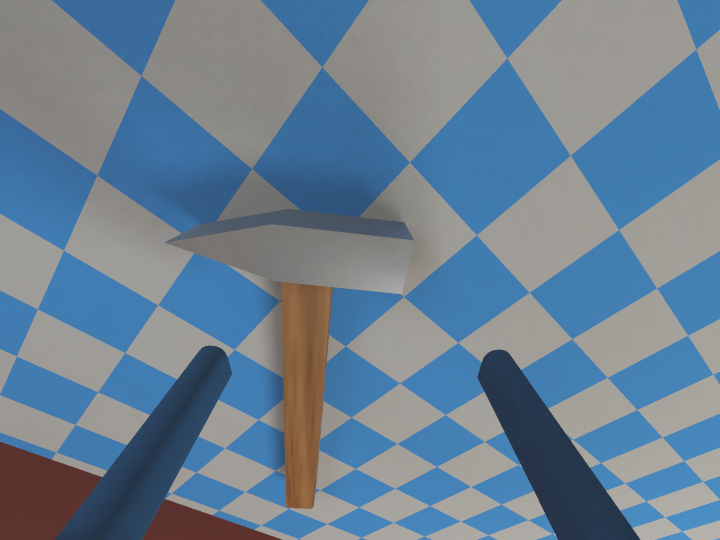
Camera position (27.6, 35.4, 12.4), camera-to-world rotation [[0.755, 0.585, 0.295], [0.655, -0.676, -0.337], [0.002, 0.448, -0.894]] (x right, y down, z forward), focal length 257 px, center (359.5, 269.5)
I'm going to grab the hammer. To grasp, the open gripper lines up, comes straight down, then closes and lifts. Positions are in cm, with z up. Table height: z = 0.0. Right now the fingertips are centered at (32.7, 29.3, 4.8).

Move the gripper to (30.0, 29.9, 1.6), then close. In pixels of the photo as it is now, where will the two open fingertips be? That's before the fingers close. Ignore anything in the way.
(216, 273) and (425, 277)

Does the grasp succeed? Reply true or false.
true

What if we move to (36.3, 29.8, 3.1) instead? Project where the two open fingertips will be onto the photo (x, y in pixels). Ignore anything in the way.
(317, 363) and (517, 366)

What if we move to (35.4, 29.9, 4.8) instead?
(296, 385) and (529, 388)

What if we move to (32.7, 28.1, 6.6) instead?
(190, 420) and (471, 423)

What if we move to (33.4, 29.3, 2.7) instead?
(264, 335) and (470, 337)

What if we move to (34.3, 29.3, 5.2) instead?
(262, 388) and (507, 391)

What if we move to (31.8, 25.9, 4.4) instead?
(179, 386) and (400, 389)
